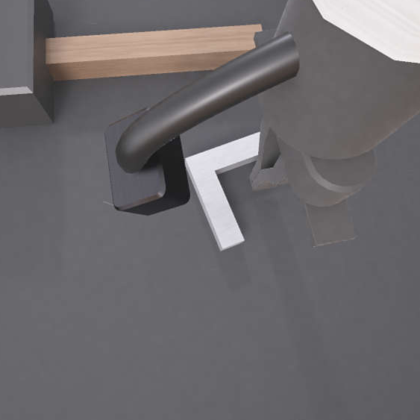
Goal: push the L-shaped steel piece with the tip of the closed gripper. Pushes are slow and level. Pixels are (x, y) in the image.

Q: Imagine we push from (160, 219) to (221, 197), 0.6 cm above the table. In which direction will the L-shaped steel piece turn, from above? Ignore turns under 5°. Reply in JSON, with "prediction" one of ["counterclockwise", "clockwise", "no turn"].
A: {"prediction": "counterclockwise"}
